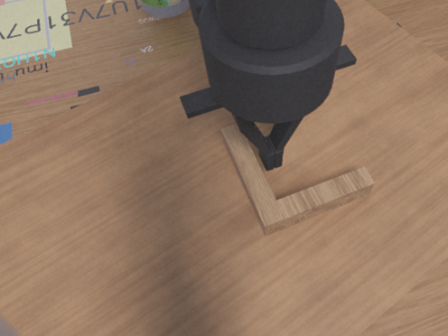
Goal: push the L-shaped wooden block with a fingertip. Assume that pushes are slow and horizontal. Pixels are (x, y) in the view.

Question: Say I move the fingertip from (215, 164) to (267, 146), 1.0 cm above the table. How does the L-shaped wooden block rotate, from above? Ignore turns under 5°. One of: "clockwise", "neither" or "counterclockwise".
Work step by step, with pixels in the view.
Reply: In the view, it goes mostly right.
The center of mass is at (283, 186).
The push's line passes above the center of mass.
Pushing right, above the center of mass, turns it clockwise.
Answer: clockwise
